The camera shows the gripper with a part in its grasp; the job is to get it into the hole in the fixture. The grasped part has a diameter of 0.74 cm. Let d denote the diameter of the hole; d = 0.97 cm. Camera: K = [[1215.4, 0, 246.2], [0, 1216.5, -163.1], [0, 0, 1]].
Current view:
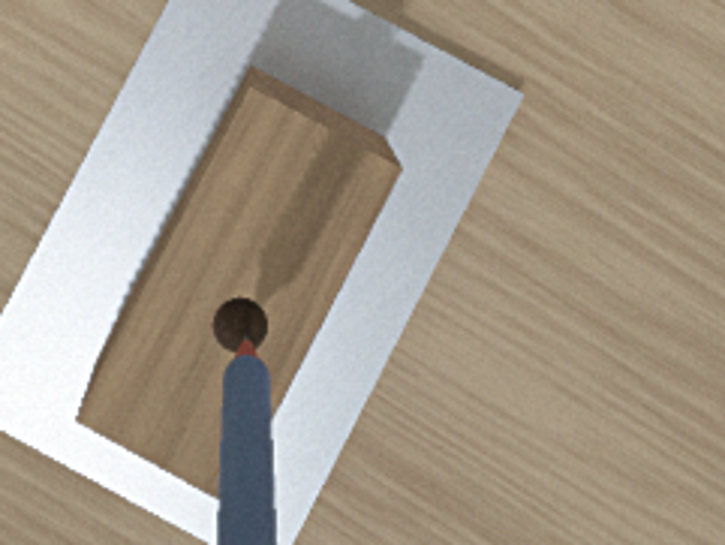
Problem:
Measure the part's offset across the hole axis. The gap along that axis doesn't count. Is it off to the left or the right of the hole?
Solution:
right

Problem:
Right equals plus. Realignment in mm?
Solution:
-1.1 mm

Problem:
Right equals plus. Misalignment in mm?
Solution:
1.1 mm

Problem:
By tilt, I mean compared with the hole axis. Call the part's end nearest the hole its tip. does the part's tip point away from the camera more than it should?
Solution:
no

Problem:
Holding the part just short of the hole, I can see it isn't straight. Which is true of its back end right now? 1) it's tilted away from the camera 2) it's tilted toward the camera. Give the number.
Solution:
1

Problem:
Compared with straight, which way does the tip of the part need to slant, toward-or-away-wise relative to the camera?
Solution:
Away from the camera
